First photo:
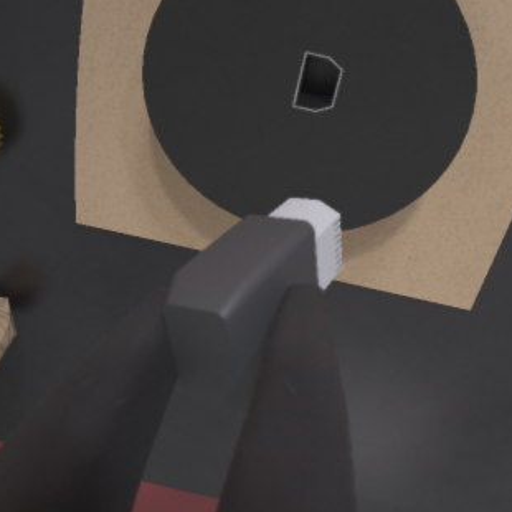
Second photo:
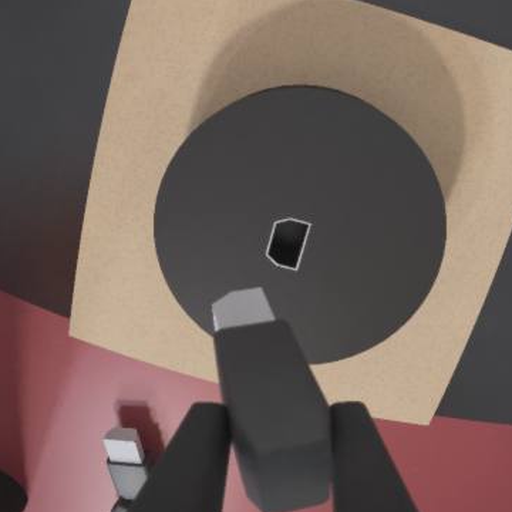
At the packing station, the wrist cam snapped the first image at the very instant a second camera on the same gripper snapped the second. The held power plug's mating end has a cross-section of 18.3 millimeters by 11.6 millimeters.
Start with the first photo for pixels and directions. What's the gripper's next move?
Swing the held power plug's tail end 18° right and 2° to the far side, pivoting on its tip. Roll it 17° clockwise, as seen from its tail end. Move the held power plug 10.8 mm left and 6.0 mm to the near side. Then push it straight in.
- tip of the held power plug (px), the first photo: [317, 238]
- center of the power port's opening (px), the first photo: [318, 84]
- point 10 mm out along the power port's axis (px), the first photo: [314, 93]
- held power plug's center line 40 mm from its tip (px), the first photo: [225, 333]
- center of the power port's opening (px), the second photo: [287, 243]
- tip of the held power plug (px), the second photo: [238, 322]
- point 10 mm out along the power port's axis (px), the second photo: [286, 252]
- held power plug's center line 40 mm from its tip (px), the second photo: [283, 448]
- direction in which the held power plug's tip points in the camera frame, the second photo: [-0.31, -0.26, 0.92]
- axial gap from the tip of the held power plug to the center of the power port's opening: 81.4 mm
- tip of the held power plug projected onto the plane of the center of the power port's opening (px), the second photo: [264, 220]
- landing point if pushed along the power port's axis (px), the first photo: [344, 108]

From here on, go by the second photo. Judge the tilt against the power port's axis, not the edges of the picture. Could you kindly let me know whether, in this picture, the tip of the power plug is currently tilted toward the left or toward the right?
The tip is tilted toward the left.

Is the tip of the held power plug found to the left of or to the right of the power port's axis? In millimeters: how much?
left, 9.9 mm

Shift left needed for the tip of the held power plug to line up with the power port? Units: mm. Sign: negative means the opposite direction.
-9.9
